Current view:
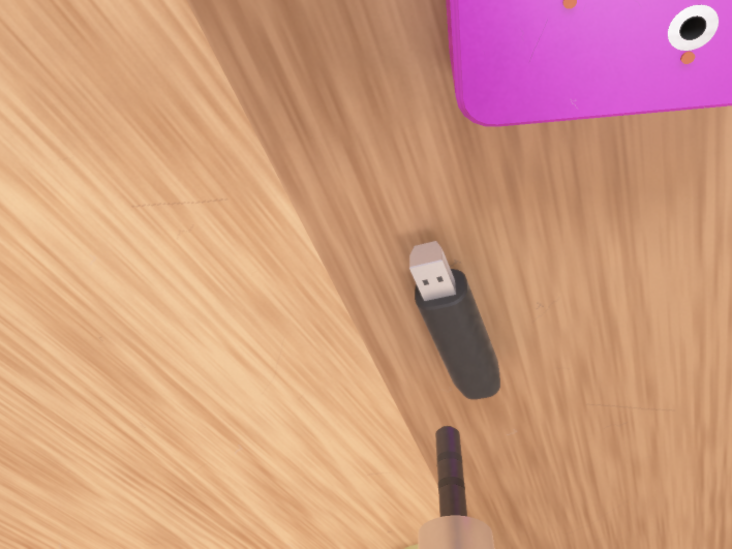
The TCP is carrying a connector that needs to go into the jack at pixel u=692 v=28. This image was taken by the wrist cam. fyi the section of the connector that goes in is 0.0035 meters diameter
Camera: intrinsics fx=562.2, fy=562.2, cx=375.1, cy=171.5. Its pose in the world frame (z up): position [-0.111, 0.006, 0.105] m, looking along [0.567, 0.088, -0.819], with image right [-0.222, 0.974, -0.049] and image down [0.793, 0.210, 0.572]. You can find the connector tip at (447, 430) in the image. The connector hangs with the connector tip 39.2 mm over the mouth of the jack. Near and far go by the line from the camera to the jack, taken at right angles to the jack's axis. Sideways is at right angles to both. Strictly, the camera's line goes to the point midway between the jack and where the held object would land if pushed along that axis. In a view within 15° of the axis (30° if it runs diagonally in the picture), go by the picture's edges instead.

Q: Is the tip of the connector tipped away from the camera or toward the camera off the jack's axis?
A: Away
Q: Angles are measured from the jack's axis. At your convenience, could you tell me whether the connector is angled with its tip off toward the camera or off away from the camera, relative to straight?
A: Away
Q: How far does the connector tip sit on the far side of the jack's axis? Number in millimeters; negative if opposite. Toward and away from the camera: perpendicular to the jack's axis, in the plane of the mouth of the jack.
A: +26
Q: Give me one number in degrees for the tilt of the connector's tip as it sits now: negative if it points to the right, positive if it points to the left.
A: +2°
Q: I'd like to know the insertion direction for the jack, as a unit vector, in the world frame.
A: [0.00, 0.00, -1.00]
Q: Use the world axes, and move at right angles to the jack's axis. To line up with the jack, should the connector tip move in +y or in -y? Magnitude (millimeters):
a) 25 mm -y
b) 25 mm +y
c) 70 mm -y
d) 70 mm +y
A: b
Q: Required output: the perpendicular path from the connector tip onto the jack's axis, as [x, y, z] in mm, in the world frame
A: [-53.0, 24.8, 0.0]
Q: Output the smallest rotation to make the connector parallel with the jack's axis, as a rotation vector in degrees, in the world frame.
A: [0, 3, 0]
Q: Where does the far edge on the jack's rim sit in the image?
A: (694, 39)
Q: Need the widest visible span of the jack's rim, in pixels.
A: 30
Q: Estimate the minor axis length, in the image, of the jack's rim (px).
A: 22
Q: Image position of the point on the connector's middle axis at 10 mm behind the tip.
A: (452, 501)
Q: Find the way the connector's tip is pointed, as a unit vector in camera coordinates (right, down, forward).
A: [0.04, -0.53, 0.85]
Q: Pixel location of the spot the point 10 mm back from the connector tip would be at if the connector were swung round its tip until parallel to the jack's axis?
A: (451, 503)
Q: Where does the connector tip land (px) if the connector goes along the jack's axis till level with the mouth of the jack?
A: (436, 246)
